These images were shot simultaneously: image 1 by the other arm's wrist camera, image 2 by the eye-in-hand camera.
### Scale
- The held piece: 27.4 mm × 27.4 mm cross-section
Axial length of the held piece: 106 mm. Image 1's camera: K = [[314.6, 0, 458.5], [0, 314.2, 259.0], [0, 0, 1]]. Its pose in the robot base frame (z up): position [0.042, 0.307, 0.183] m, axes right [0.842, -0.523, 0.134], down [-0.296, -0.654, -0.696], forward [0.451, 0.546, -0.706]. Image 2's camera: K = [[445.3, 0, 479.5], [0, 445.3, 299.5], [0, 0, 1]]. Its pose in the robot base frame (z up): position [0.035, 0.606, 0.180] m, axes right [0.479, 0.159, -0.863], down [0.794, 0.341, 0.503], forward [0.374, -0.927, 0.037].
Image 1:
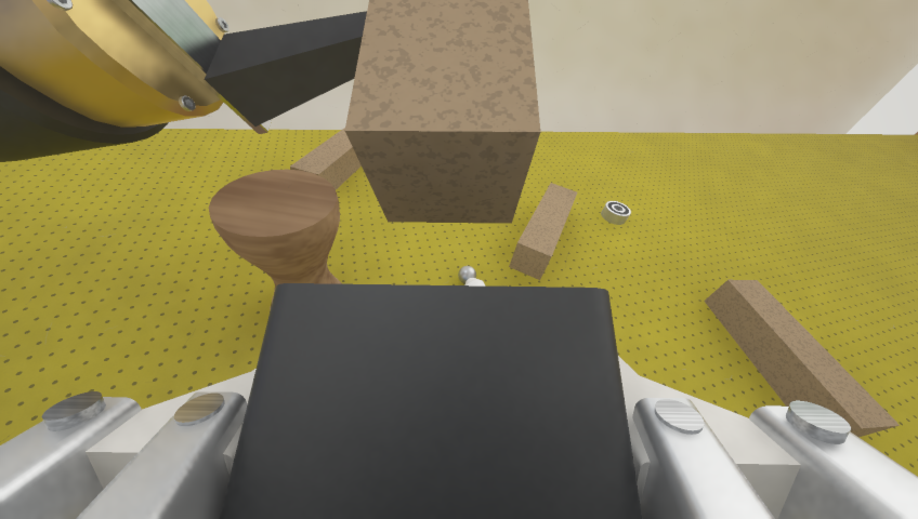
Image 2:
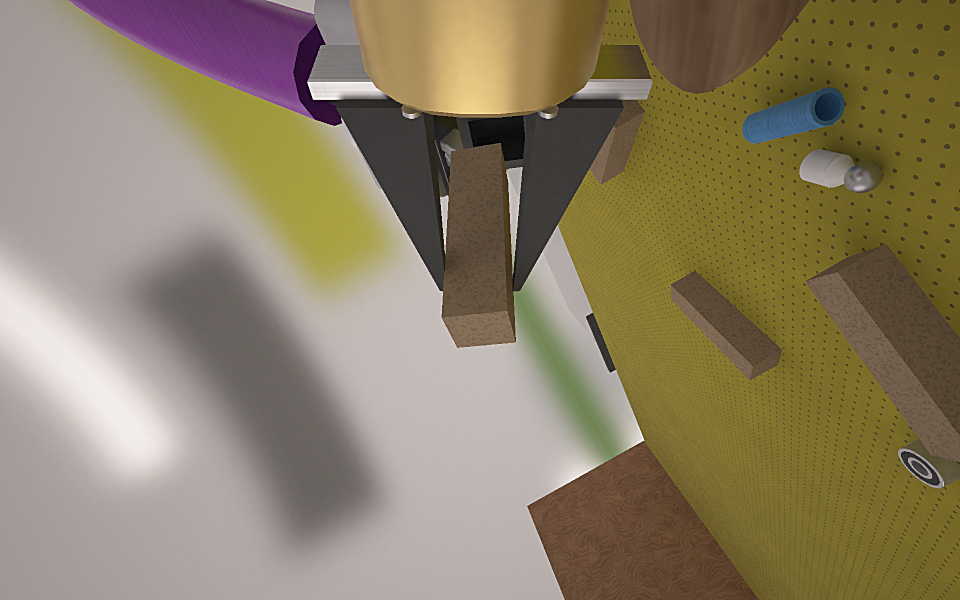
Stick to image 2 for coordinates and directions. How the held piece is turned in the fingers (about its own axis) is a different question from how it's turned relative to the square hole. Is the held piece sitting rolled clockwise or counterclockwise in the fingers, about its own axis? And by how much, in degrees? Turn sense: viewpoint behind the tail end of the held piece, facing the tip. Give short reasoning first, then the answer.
Across its tip, its midline runs from (457, 170) to (504, 163)
Square in the fingers, that would run from (456, 166) to (504, 167)
So it's rolled about 11° counterclockwise
So: 11° counterclockwise

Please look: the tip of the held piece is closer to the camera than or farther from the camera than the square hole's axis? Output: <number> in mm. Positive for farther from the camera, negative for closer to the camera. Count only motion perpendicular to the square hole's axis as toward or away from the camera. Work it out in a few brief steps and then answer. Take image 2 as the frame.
Image 2: tip at (480, 167), square hole at (498, 140)
Image 1: tip at (446, 187), square hole at (449, 317)
Let g be the gap along the axis, d the offset away from image 2's camera, and s the offset to the right in image 2
s ≈ -10.6 mm
In image 2 it looks 13.5 mm out along the axis: 0.61 g + 0.8 d + 0.03 s = 13.5
In image 1 it looks 23.1 mm out along the axis: 0.98 g + 0.04 d - 0.18 s = 23.1
Solving: g = 21.6 mm, d = 0.8 mm
So: 0.8

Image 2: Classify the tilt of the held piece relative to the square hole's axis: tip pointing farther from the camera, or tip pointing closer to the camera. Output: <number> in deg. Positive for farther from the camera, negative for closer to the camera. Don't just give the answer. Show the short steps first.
If it were straight, the held piece would be seen about 40° from end-on
It's seen about 40° from end-on
Its tail end leans 40 - 40 = 0°
So: 0
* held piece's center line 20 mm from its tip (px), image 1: (449, 103)
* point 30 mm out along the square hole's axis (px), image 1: (454, 182)
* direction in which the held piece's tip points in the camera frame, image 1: [-0.02, 0.93, -0.36]
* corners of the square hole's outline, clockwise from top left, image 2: (467, 121), (522, 113), (527, 158), (477, 165)
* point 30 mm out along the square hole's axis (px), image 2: (499, 175)
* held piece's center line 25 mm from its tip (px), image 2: (480, 198)
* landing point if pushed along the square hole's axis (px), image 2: (480, 142)
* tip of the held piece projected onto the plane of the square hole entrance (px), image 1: (441, 305)

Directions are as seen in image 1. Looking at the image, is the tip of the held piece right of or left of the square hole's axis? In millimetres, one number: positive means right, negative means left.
-1.5

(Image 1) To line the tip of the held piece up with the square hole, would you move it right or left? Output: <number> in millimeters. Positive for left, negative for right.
-1.5
